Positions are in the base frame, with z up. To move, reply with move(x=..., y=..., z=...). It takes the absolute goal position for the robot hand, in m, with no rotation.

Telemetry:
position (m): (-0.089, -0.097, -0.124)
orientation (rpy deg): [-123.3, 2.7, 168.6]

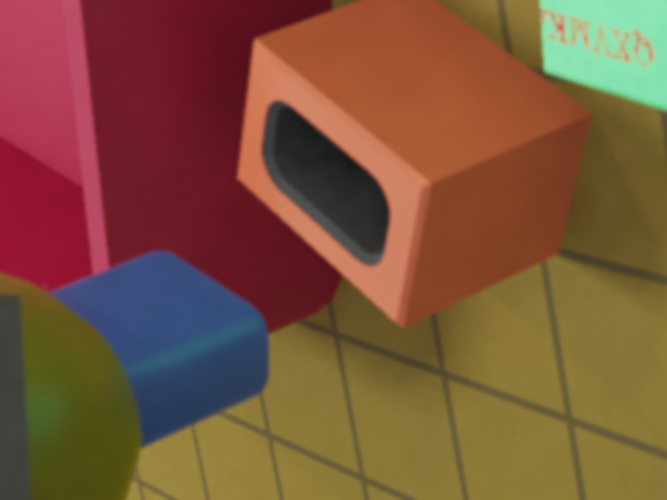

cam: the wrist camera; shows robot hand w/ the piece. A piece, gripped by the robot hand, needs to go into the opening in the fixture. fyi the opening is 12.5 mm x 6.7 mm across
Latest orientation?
[-123.3, 2.7, 168.6]

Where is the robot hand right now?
(-0.089, -0.097, -0.124)

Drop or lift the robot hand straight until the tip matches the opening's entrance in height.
move(x=-0.089, y=-0.097, z=-0.139)
